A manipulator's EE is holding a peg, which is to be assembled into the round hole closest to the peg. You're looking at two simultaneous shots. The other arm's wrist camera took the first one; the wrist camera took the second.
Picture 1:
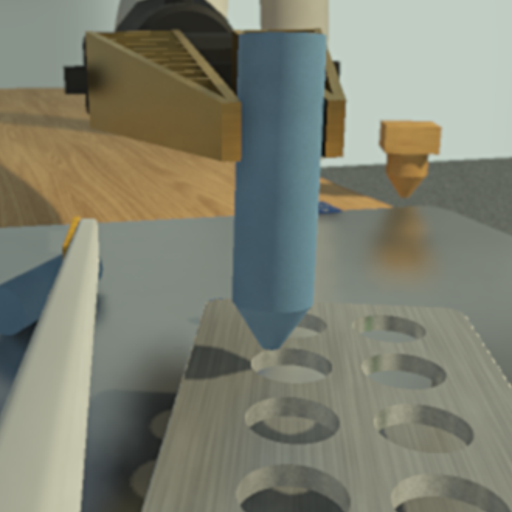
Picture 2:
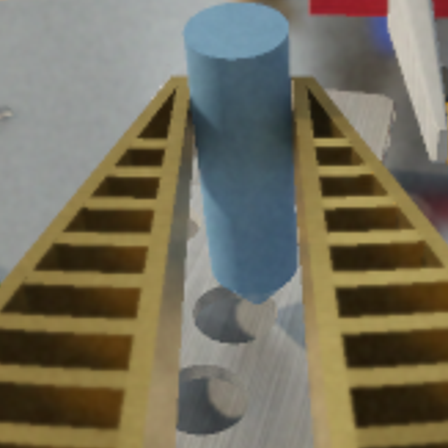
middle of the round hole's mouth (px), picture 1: [291, 364]
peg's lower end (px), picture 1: [270, 346]
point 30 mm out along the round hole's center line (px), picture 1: [295, 247]
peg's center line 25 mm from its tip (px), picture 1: [274, 246]
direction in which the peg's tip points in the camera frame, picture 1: [-0.02, 0.98, 0.20]
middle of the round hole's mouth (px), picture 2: [235, 312]
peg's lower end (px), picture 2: [257, 296]
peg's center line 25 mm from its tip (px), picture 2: [250, 220]
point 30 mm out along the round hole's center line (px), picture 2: [227, 217]
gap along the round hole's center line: 5.1 mm
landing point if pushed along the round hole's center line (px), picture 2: [258, 311]
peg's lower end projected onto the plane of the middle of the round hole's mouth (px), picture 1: [269, 366]
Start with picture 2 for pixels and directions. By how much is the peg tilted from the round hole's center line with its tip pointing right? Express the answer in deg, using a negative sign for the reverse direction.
1.4
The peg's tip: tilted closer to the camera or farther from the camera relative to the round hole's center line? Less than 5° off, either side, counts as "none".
none
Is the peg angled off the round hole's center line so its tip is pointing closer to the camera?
no
